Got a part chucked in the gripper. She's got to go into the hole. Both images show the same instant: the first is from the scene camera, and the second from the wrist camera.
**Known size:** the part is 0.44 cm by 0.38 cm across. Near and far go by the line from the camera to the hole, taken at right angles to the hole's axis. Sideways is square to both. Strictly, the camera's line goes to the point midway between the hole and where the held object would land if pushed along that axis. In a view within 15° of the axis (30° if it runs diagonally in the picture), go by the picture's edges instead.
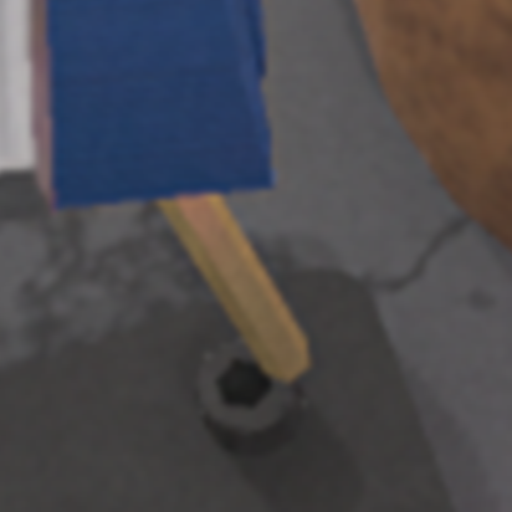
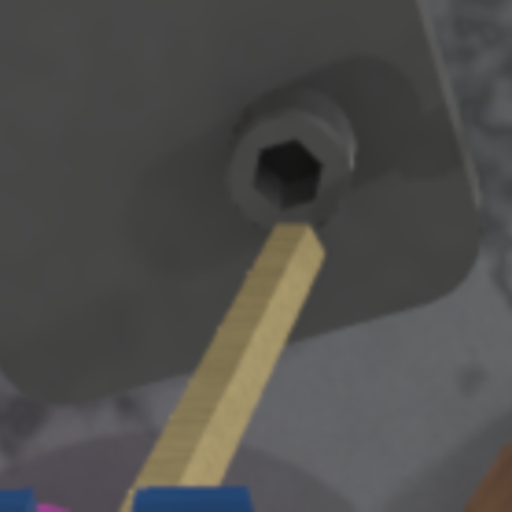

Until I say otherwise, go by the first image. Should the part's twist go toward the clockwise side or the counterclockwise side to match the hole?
counterclockwise

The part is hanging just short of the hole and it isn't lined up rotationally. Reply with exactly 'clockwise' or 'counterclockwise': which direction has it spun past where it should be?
clockwise

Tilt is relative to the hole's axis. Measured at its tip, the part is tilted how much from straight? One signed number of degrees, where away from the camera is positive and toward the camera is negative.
+4°

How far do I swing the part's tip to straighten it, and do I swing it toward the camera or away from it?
4°, toward the camera

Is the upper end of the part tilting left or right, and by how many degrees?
Left, 5 degrees

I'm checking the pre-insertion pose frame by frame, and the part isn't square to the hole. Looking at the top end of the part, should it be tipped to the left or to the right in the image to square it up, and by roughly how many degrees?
To the right, about 5°

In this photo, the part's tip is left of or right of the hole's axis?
Right

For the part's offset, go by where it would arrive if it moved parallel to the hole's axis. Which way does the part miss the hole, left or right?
right
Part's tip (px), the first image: (287, 358)
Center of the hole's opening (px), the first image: (244, 383)
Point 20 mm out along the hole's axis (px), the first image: (204, 278)
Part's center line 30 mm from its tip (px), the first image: (206, 227)
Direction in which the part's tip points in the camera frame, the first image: [0.04, 0.25, 0.97]
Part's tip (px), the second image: (293, 251)
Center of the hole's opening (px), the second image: (287, 174)
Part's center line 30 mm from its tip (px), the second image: (204, 429)
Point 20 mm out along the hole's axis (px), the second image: (263, 293)
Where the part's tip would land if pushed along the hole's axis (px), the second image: (296, 235)
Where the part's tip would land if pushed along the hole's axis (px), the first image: (292, 373)

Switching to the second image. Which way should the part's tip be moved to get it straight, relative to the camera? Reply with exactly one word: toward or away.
toward

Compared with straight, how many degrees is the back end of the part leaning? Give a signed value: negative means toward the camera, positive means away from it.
-3°
